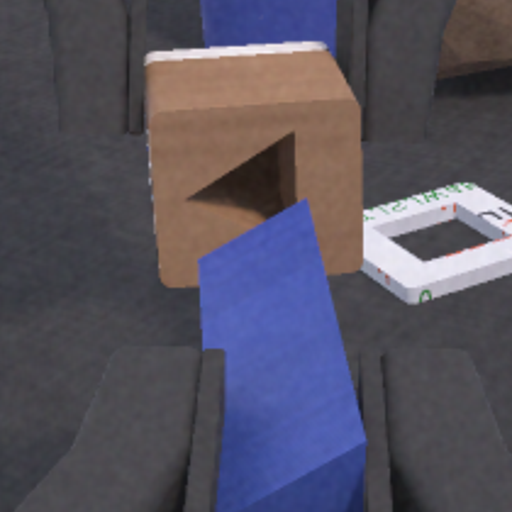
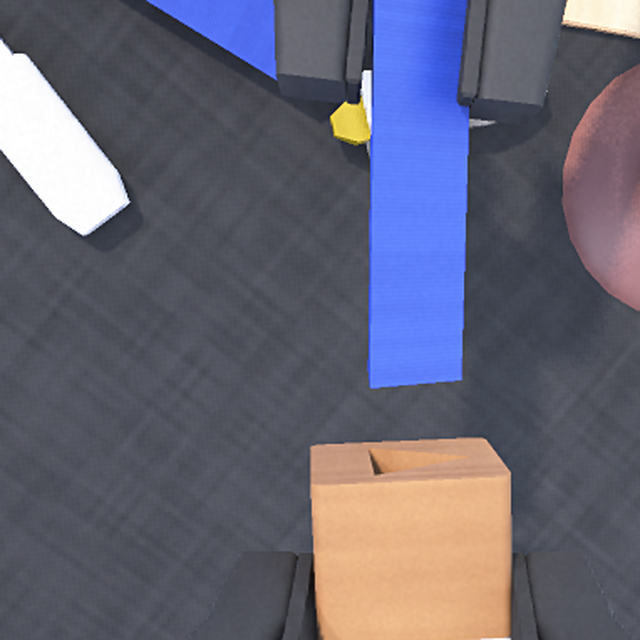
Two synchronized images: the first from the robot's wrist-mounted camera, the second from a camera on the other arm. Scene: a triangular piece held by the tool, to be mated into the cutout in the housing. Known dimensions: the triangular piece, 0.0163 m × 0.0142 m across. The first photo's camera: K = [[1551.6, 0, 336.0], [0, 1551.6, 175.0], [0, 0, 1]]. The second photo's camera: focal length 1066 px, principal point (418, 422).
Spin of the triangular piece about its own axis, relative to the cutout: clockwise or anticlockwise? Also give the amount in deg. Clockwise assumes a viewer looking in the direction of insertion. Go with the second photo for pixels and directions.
Clockwise, 2 deg

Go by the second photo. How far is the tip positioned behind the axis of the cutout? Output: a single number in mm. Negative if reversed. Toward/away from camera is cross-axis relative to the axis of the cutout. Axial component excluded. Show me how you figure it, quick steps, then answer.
The second photo: tip at (399, 379), cutout at (404, 459)
The first photo: tip at (270, 257), cutout at (259, 194)
Let g be the gap along the axis, d the offset away from the second photo's camera, and s the offset to the right in the second photo
s ≈ -0.4 mm
In the second photo it looks 12.2 mm out along the axis: 0.97 g + 0.24 d = 12.2
In the first photo it looks 8.3 mm out along the axis: 0.37 g + 0.89 d - 0.27 s = 8.3
Solving: g = 11.5 mm, d = 4.4 mm
Answer: +4.4

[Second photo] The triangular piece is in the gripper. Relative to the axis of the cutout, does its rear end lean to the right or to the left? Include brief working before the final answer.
Tip at (399, 379)
50 mm back along its center line: (405, 35)
If it were straight, that would be at (390, 34)
The difference has a component of 15.3 px to the right
At about 6.98 px/mm, that's 15.3 / 6.98 = 2.2 mm
Its rear end leans asin(2.2 / 50) = 3° that way, so its tip points to the left
Answer: Right

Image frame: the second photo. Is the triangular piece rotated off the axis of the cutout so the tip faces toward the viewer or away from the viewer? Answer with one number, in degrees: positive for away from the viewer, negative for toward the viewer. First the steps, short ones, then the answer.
If it were straight, the triangular piece would be seen about 81° from end-on
It's seen about 81° from end-on
Its rear end leans 81 - 81 = 0°
Answer: 0

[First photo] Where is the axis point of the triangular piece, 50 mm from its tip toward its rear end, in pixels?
(303, 453)

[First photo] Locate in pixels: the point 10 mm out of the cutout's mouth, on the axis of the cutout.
(267, 221)

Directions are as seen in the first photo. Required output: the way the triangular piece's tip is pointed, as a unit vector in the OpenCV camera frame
[-0.11, -0.34, 0.93]

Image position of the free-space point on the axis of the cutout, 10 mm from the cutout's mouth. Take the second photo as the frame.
(403, 394)

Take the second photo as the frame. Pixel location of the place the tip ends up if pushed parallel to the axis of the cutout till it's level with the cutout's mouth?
(401, 452)

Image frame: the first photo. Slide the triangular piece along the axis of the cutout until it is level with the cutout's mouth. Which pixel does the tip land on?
(261, 224)

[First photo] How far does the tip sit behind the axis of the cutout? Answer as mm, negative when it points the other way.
+4.3
